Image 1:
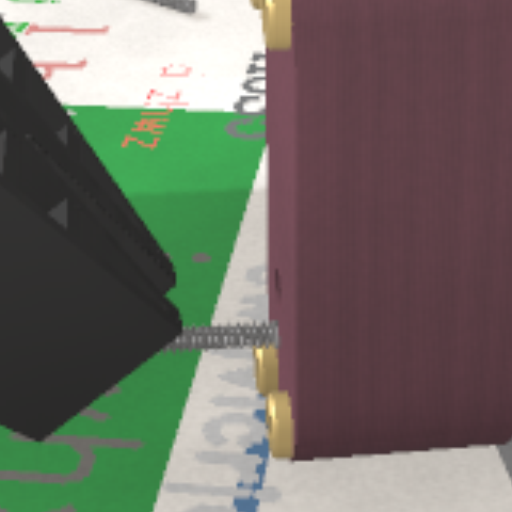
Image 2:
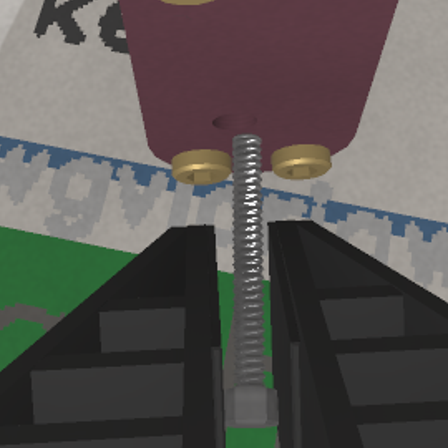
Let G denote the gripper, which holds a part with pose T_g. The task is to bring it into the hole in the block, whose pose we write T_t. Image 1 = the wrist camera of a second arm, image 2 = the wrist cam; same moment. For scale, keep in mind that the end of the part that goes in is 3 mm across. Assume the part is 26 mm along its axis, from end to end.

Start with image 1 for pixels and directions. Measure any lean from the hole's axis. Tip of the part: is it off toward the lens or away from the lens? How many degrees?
Toward the lens, 3°
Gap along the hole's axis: 0.2 mm
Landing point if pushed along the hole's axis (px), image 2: (246, 136)
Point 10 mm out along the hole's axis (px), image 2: (240, 226)
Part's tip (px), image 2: (246, 138)
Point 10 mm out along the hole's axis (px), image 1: (175, 298)
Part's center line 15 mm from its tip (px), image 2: (248, 294)
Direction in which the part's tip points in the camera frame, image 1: [1.00, -0.04, 0.06]
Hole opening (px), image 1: (278, 290)
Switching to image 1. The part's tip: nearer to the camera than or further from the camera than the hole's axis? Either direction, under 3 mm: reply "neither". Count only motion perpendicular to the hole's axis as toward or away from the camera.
neither
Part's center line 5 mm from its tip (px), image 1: (226, 336)
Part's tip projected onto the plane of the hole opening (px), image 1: (280, 334)
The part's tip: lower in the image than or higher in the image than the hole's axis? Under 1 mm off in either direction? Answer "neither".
Lower
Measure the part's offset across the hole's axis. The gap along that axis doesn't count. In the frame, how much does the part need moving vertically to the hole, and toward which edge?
4.2 mm, toward the top edge
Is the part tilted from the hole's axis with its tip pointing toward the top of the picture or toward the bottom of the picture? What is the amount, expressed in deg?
Down, 1°
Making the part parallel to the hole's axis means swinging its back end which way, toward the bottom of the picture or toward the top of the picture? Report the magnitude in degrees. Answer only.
Down, 1°
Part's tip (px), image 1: (278, 334)
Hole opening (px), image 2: (234, 121)
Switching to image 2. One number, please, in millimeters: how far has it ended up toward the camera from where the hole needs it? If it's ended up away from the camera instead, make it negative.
-4.2 mm
